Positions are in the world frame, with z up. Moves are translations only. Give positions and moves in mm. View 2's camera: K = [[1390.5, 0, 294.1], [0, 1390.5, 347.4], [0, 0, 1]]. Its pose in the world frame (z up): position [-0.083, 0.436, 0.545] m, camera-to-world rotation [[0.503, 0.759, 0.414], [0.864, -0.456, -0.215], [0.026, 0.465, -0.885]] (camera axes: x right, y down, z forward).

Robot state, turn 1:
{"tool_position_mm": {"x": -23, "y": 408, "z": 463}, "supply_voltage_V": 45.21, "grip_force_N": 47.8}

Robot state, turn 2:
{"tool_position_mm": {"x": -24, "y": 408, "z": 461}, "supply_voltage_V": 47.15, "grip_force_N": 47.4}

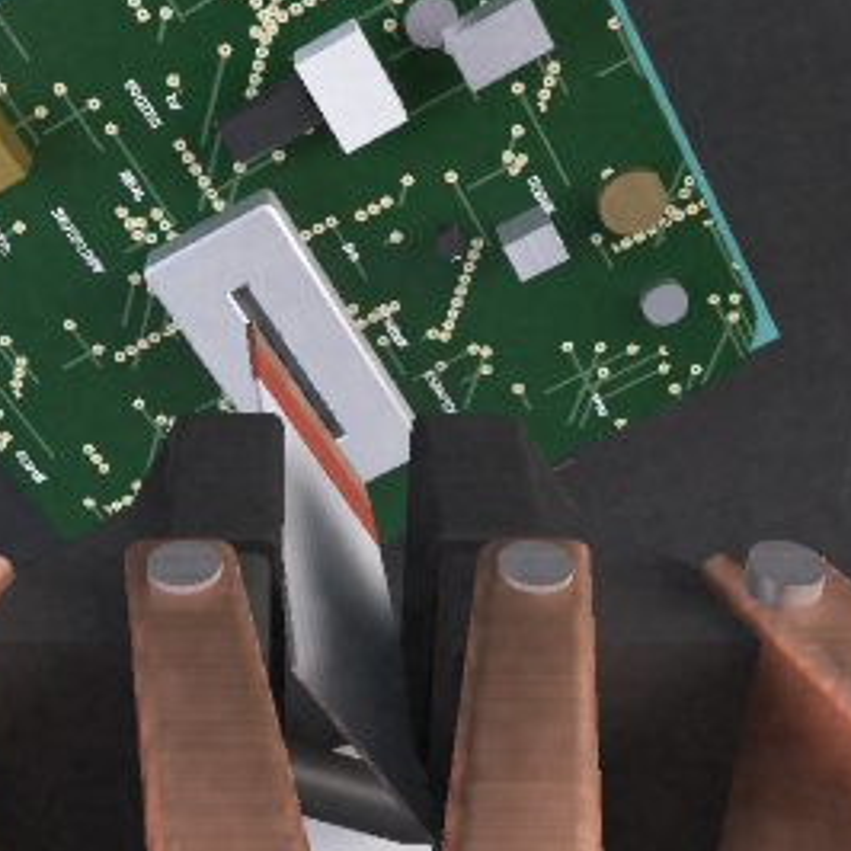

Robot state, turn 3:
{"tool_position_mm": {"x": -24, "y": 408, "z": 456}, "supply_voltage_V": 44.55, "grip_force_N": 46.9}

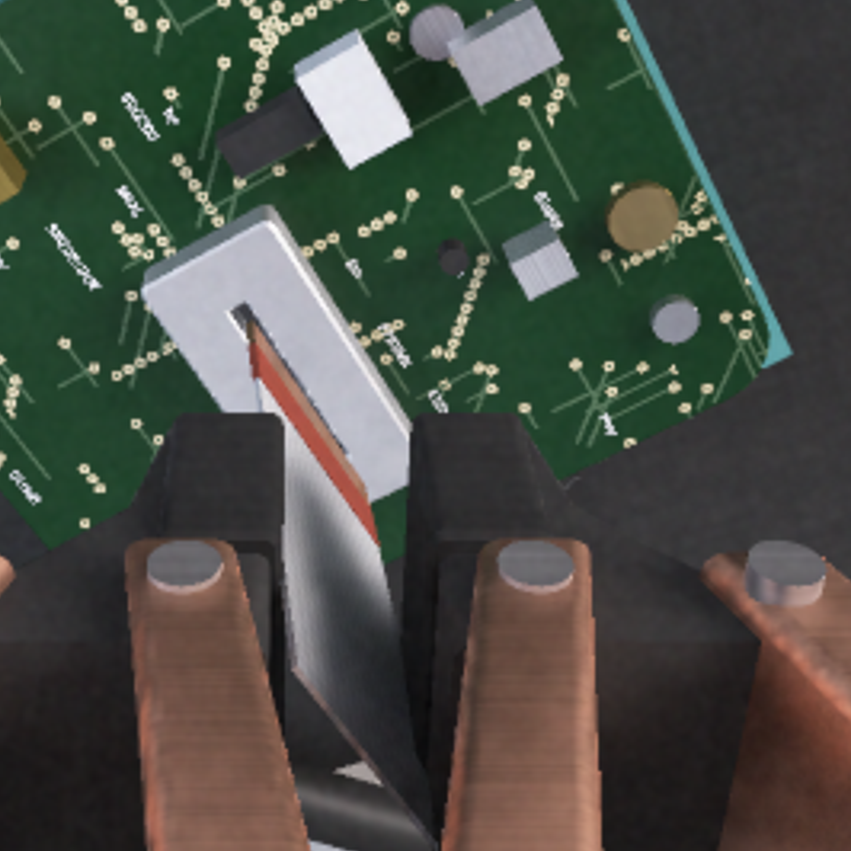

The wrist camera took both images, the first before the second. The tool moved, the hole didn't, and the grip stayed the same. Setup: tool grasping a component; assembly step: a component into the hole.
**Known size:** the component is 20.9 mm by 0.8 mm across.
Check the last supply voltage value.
44.55 V
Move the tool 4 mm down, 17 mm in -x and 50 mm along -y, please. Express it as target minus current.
{"x": -17, "y": -50, "z": -4}
